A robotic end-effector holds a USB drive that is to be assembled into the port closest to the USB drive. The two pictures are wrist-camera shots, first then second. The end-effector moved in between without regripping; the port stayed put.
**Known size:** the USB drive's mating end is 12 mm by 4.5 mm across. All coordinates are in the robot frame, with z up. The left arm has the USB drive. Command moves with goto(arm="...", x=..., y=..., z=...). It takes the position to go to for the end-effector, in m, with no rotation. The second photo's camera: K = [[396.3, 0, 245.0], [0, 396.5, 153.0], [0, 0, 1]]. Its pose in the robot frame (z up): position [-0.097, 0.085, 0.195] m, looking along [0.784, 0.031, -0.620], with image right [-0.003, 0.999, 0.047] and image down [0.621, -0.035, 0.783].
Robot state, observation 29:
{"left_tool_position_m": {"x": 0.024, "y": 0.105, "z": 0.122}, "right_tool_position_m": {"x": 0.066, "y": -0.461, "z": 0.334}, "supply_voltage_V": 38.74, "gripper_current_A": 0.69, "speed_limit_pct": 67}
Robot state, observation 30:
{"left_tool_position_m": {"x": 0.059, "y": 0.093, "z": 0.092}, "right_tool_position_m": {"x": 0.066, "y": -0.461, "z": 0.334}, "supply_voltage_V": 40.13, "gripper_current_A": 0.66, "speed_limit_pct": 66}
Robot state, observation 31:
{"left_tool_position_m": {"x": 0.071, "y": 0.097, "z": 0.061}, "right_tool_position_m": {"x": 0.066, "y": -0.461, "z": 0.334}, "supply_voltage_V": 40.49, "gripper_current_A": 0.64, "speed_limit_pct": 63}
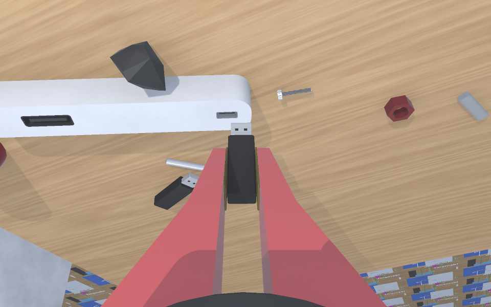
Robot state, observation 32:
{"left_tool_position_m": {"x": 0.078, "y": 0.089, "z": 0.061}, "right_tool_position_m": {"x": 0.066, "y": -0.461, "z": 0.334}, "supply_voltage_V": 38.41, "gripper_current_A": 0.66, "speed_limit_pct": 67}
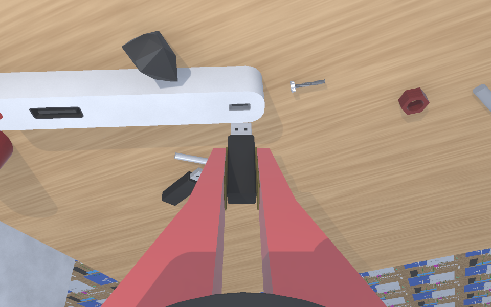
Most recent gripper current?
0.66 A
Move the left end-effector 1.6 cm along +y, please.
goto(arm="left", x=0.078, y=0.105, z=0.061)
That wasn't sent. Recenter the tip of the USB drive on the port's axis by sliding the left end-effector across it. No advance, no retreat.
goto(arm="left", x=0.076, y=0.089, z=0.061)
